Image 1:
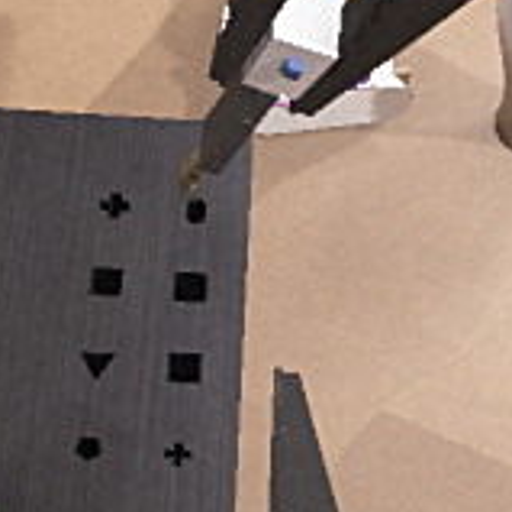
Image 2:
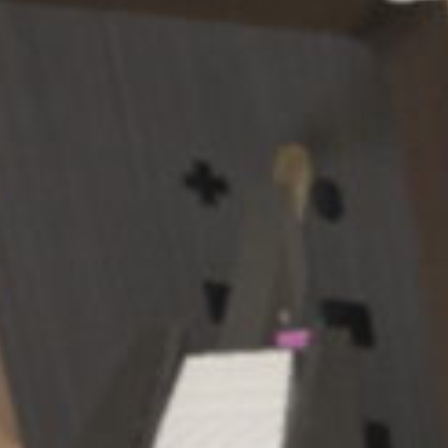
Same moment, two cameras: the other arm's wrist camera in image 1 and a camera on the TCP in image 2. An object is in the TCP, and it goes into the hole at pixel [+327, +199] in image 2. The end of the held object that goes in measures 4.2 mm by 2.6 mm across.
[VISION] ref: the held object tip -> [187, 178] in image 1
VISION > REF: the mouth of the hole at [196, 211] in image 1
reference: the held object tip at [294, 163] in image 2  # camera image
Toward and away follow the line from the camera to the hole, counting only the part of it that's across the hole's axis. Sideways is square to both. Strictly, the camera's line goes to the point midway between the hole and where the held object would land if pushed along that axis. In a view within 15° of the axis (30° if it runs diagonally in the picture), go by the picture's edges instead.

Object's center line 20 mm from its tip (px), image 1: [235, 115]

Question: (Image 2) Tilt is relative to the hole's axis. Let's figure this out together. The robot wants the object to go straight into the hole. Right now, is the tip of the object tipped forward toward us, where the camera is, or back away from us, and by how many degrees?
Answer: Back away from us, 13 degrees.

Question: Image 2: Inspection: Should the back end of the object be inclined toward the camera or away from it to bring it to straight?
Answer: The back end should be inclined 13° away from the camera.
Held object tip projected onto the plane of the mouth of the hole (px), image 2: [303, 152]

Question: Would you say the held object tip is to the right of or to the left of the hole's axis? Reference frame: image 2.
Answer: Left

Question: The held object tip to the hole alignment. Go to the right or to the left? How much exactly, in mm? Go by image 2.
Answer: 4 mm right
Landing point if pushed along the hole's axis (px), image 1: [187, 185]

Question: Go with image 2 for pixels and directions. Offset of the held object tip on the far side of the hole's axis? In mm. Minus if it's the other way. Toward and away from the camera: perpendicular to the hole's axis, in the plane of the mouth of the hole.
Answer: -3
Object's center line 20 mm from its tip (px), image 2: [267, 295]
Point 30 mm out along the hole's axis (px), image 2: [163, 397]
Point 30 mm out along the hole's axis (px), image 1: [197, 98]

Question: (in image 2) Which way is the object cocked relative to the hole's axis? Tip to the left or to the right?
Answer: Left
